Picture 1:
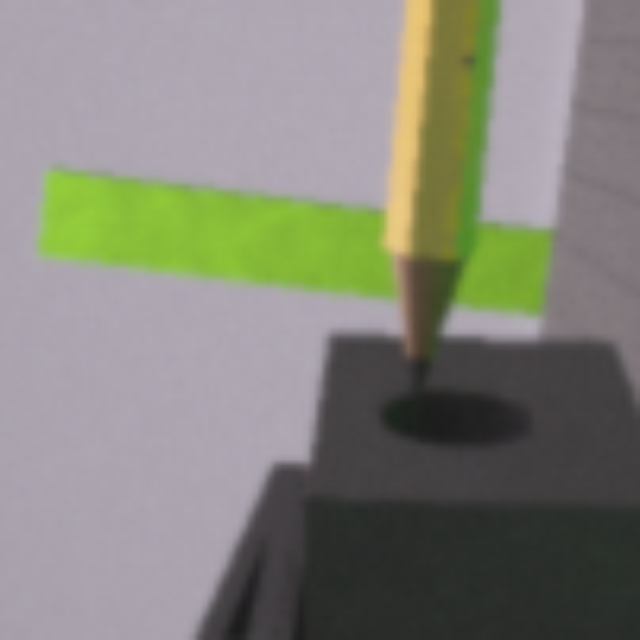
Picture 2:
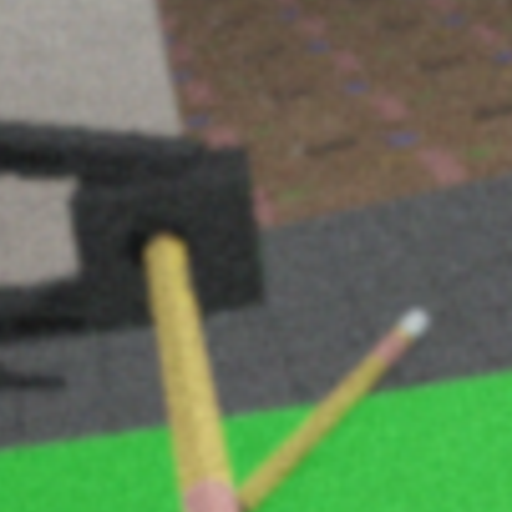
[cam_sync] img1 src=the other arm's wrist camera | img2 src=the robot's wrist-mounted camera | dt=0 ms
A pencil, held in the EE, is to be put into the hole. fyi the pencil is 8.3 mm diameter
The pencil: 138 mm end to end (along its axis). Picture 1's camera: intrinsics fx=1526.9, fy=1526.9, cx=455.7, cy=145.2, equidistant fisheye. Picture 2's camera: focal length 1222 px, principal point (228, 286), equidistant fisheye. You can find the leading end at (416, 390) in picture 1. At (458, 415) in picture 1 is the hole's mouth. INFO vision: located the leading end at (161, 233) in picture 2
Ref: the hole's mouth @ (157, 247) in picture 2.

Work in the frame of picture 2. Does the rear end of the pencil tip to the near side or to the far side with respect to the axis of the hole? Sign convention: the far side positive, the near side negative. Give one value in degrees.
1

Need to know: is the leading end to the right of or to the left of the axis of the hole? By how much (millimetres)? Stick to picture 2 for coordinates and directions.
Right, 0.3 mm

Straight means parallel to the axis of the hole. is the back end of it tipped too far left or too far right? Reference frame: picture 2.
right

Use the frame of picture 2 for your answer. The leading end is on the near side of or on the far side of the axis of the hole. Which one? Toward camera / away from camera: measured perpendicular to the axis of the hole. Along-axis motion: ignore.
Near side

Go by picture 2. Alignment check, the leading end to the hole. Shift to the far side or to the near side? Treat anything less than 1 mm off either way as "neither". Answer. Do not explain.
Far side
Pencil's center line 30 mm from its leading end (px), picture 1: (448, 61)
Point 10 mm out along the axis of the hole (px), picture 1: (463, 310)
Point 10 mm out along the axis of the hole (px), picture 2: (154, 264)
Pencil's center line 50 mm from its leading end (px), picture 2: (179, 335)
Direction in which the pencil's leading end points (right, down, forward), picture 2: [-0.11, -0.41, 0.90]
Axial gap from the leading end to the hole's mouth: 1.7 mm
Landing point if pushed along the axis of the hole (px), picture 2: (161, 231)
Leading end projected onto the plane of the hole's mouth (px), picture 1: (416, 407)
